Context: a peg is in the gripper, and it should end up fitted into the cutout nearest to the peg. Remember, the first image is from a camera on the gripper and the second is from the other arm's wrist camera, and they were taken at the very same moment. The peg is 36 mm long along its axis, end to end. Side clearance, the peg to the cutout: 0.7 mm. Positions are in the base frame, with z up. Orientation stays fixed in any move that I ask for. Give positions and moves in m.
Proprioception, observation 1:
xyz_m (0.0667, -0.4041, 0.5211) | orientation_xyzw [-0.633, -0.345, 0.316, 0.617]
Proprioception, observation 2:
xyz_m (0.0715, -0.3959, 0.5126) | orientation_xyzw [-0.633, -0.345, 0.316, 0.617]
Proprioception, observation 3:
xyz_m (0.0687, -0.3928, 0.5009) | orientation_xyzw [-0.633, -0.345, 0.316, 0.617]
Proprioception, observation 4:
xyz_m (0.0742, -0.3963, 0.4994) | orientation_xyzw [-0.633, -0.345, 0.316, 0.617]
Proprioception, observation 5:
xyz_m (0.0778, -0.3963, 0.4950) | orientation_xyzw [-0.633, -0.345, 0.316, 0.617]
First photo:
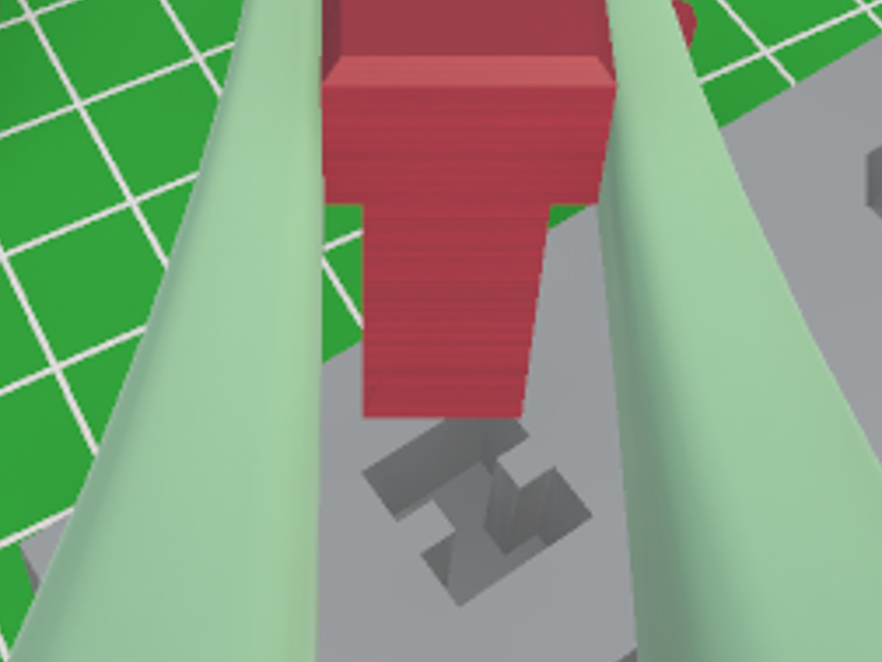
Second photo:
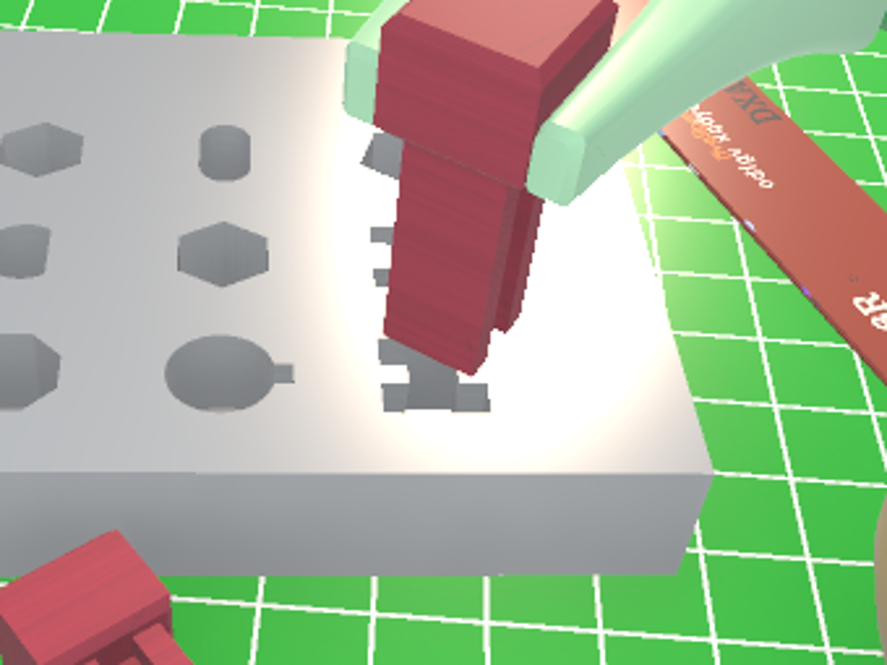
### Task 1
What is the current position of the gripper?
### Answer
(0.0778, -0.3963, 0.4950)
